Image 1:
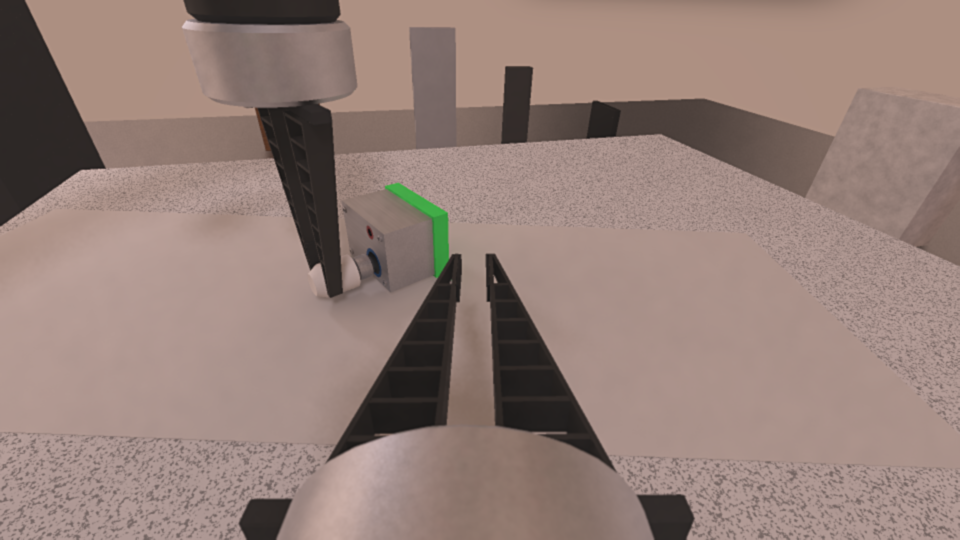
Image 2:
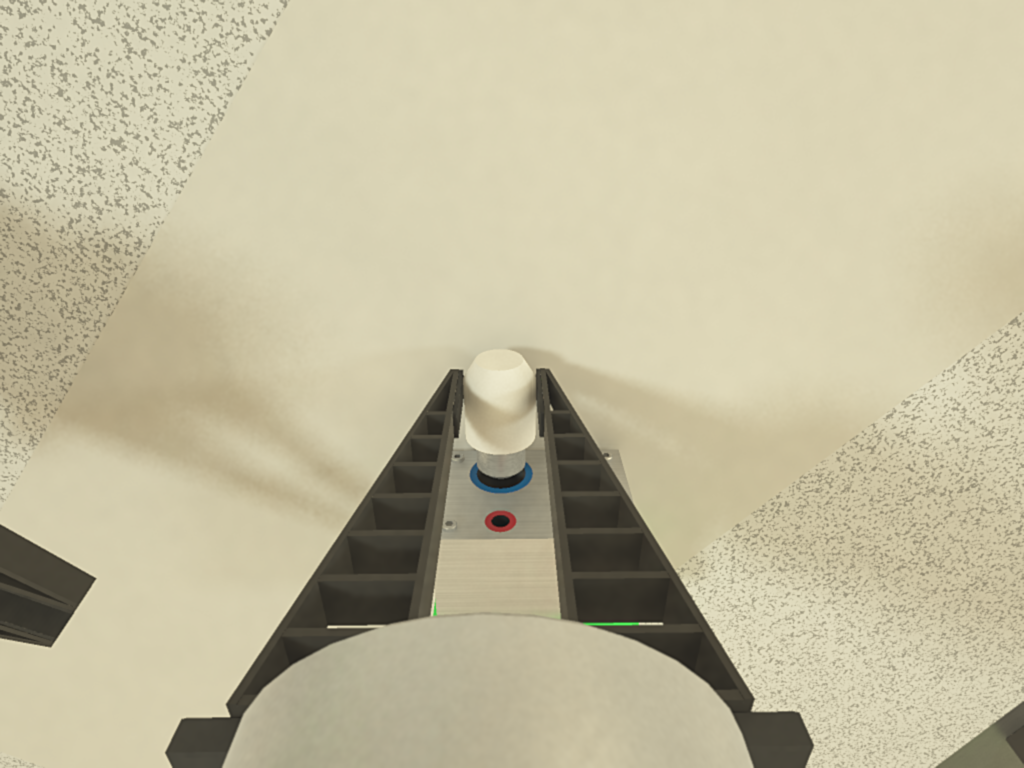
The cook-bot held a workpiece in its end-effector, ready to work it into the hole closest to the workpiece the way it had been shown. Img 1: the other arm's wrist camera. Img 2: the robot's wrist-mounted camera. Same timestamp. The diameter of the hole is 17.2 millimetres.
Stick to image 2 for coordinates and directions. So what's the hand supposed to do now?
It's lined up and straight, so guide it straight in.
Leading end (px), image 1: x=371, y=263
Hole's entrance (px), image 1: x=373, y=262
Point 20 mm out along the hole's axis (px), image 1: x=347, y=272
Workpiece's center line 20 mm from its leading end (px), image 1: x=344, y=273
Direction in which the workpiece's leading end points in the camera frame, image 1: [0.77, -0.33, 0.54]
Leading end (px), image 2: x=501, y=467
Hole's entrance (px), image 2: x=501, y=473
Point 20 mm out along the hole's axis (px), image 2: x=500, y=425
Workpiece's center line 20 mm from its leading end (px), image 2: x=500, y=419
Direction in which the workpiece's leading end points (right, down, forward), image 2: [0.00, 0.88, 0.48]
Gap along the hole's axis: 2 mm
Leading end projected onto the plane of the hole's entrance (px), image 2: x=501, y=473
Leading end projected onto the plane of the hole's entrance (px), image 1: x=373, y=262
